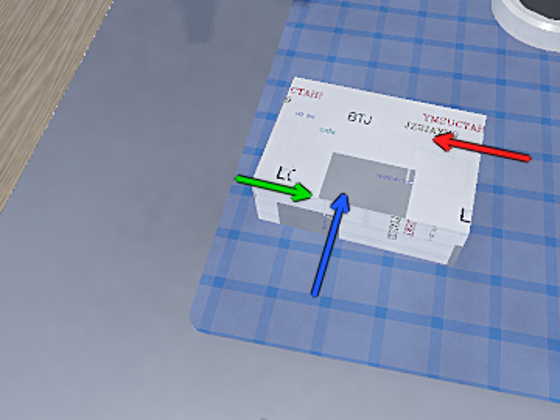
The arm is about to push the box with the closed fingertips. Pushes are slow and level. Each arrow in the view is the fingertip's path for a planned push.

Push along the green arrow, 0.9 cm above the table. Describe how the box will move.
It slides, and turns counterclockwise by about 10° (seen from above).
